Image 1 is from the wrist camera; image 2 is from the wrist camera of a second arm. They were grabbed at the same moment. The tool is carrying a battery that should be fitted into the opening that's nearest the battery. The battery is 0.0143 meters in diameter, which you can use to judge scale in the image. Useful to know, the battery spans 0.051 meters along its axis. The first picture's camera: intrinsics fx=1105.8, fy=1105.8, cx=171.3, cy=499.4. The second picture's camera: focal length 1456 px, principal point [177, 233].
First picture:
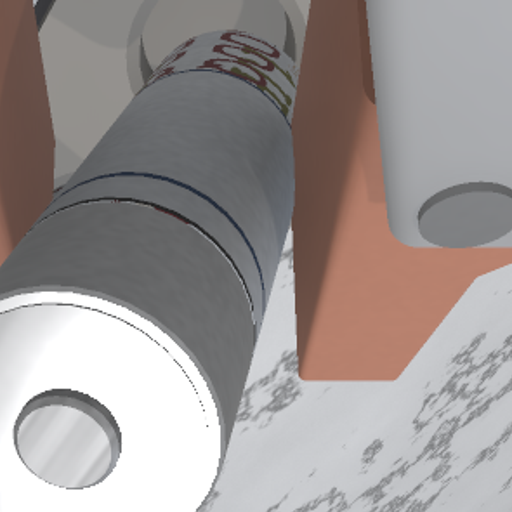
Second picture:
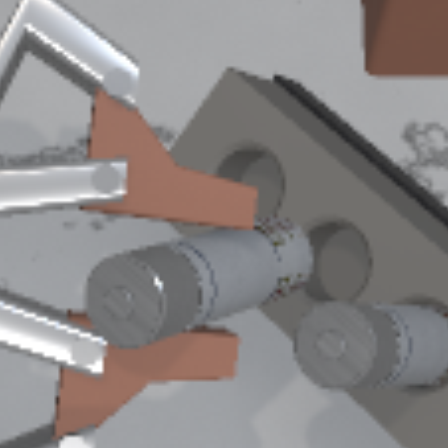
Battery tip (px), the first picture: [228, 120]
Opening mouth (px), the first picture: [218, 59]
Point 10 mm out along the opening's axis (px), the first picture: [221, 86]
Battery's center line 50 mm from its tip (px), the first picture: [71, 432]
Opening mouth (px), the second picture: [327, 263]
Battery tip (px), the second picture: [277, 256]
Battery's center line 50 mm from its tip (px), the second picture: [122, 302]
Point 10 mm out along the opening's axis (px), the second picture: [304, 260]
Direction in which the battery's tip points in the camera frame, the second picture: [0.52, -0.12, 0.85]
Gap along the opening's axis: 21.3 mm
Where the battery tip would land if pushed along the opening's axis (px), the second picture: [327, 262]
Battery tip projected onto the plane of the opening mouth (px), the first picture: [219, 59]
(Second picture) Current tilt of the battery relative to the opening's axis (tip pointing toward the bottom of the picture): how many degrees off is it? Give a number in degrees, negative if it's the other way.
-10.8
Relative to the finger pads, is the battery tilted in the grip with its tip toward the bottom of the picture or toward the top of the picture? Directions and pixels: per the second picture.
Up
